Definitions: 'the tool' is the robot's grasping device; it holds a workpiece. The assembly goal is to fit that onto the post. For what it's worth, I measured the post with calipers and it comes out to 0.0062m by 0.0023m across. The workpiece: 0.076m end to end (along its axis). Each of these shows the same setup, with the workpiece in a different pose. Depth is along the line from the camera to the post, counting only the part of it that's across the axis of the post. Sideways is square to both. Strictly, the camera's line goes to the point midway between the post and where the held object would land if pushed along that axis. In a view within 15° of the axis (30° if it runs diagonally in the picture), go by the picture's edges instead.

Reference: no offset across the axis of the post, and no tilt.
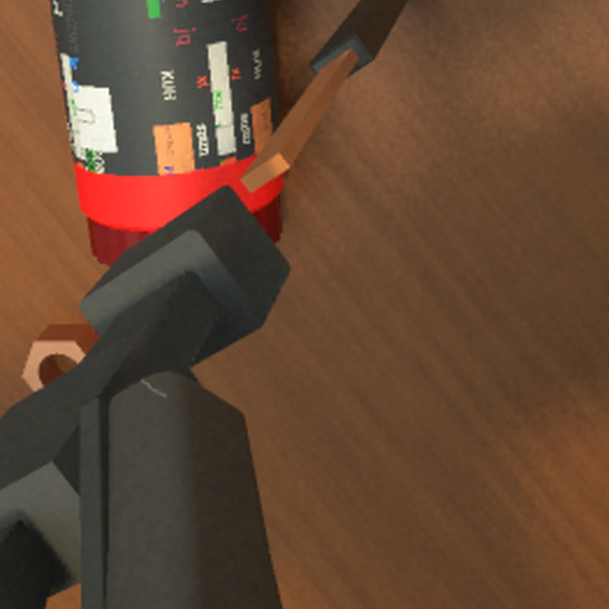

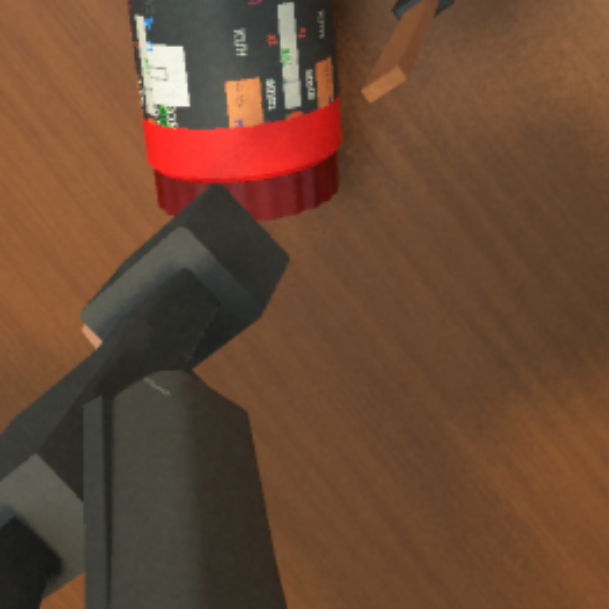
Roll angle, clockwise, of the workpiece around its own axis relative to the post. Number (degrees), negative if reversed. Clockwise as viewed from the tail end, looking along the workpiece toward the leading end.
-7

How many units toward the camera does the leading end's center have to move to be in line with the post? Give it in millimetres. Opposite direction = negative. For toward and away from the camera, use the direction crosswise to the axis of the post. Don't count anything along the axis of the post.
9.4

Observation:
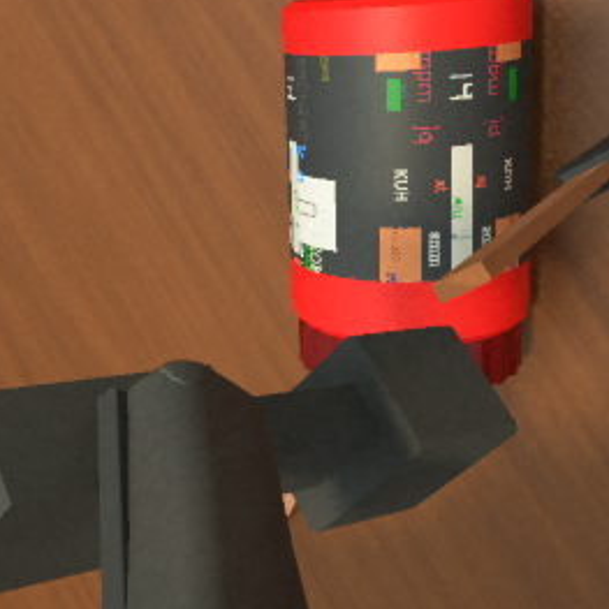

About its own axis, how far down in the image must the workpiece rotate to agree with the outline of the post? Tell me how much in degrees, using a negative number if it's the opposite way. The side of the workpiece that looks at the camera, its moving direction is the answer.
13

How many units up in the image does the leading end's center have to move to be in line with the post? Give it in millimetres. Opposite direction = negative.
5.8
